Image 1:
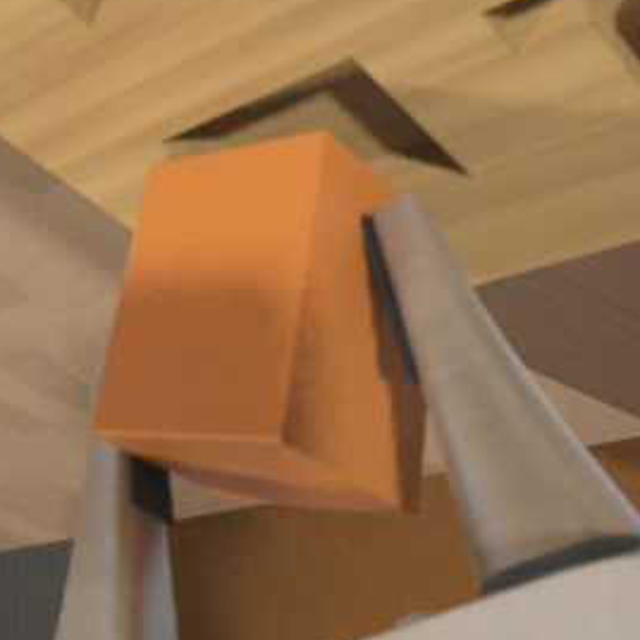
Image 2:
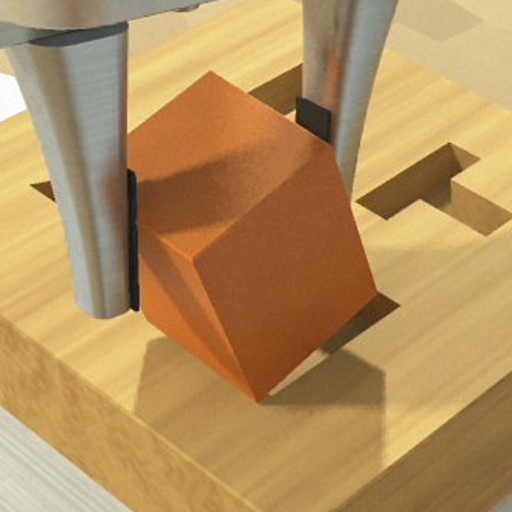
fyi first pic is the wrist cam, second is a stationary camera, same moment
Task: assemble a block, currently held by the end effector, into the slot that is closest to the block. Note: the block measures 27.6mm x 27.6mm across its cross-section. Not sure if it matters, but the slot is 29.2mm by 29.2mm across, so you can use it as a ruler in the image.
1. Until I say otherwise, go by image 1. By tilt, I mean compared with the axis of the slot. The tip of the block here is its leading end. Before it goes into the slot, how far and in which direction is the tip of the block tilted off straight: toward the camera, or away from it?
9° toward the camera
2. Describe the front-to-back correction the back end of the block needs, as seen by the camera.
Leaning toward the camera
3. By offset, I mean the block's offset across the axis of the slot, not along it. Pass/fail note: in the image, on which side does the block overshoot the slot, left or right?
Left
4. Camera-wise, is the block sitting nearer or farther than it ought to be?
farther
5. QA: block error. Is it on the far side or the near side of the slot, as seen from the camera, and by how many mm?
Far side, 2.8 mm
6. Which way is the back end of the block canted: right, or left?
It's canted left.
